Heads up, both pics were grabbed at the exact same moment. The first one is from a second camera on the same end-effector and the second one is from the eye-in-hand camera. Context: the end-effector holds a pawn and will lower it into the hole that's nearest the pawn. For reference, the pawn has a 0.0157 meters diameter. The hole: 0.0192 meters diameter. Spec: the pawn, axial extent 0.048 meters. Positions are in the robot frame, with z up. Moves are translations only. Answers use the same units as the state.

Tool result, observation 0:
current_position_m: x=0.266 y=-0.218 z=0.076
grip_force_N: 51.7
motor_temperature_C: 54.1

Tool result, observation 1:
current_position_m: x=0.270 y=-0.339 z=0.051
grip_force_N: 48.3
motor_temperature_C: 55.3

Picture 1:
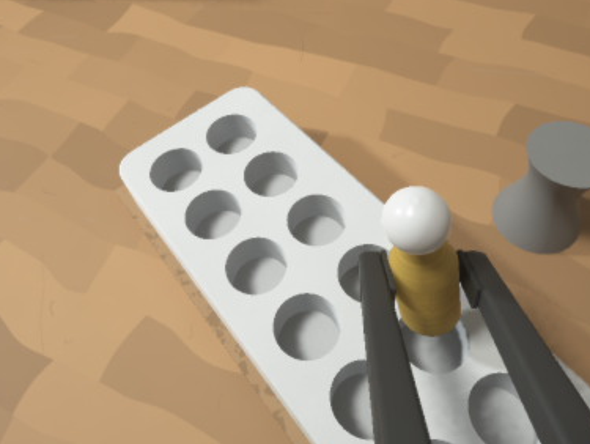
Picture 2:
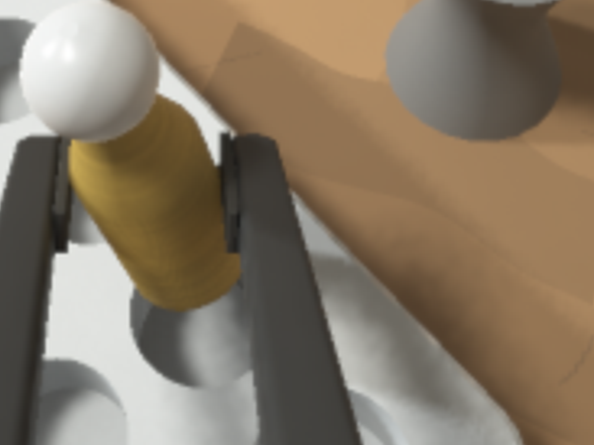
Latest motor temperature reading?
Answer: 55.3 C

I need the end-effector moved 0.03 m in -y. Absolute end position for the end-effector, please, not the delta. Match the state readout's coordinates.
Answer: x=0.270 y=-0.369 z=0.051
